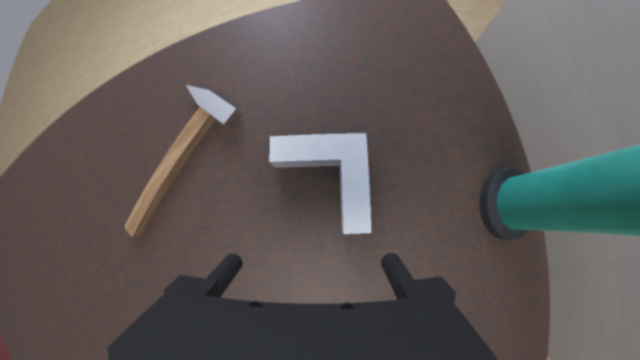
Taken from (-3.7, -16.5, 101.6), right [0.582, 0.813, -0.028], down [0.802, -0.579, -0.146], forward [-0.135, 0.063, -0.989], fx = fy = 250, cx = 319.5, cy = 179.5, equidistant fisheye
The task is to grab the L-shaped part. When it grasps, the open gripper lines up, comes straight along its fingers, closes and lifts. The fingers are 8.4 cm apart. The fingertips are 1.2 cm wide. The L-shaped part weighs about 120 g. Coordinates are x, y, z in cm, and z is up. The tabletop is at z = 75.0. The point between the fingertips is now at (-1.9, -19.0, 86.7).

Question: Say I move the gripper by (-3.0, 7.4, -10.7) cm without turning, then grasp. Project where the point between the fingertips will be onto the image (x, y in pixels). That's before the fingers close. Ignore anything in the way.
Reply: (358, 178)

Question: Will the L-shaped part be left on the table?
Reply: No.
